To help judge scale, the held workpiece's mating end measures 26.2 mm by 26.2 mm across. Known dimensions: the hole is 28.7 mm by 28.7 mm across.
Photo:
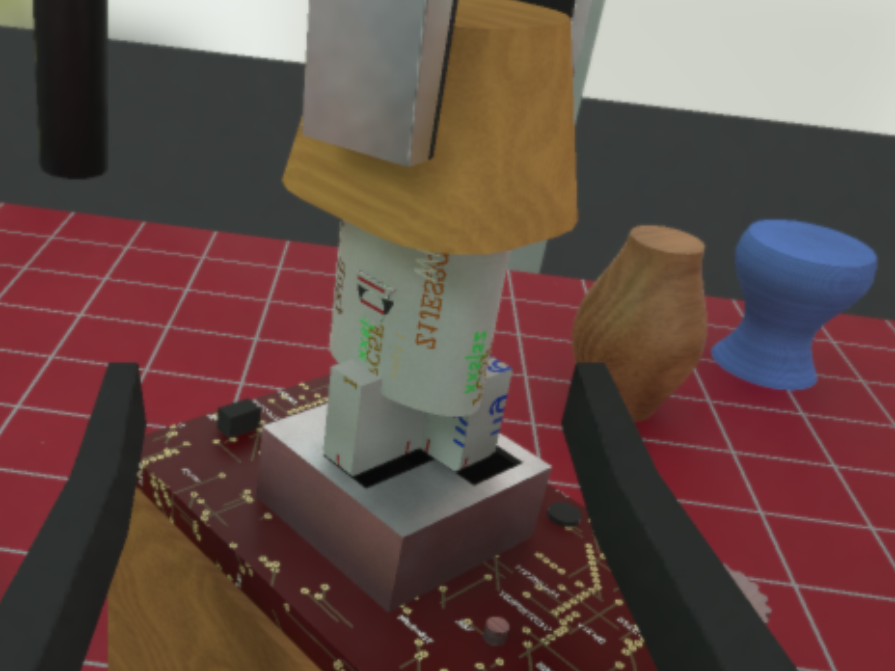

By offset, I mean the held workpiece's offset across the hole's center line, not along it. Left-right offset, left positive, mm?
2.7 mm

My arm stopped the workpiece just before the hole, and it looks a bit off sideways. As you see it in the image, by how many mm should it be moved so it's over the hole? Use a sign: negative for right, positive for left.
-2.7 mm

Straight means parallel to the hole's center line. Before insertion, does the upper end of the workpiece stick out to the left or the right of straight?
left
